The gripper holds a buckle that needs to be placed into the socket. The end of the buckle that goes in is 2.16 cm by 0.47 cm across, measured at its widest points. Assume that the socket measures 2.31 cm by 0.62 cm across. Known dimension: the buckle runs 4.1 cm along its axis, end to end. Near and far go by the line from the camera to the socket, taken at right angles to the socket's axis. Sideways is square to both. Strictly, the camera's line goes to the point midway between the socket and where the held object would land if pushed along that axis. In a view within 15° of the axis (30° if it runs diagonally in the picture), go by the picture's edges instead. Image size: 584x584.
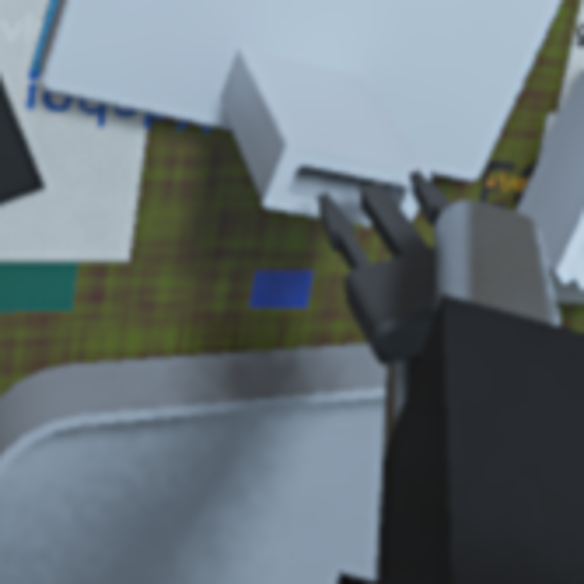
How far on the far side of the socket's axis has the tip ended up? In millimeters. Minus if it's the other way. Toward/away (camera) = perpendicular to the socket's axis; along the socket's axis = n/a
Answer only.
-2.1
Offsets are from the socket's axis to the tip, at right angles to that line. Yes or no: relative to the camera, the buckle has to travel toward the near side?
No
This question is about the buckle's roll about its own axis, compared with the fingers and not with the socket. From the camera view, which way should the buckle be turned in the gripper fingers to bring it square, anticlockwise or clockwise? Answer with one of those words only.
clockwise
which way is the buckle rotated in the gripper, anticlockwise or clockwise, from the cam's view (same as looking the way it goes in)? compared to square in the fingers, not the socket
anticlockwise
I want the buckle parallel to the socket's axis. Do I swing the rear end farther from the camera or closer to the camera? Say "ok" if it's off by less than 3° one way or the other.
ok
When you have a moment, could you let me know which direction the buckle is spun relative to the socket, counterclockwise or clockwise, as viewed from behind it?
Counterclockwise
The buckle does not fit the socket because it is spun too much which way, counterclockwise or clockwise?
counterclockwise
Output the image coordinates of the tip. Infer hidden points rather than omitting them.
(370, 193)
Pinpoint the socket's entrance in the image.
(349, 189)
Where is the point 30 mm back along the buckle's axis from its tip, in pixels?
(432, 285)
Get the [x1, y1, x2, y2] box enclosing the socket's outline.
[289, 165, 407, 213]
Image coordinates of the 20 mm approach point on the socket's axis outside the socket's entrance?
(383, 249)
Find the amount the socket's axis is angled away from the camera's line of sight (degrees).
35°
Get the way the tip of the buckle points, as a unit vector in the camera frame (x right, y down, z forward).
[-0.36, -0.38, 0.85]
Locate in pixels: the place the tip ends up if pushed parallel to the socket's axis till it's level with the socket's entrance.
(358, 173)
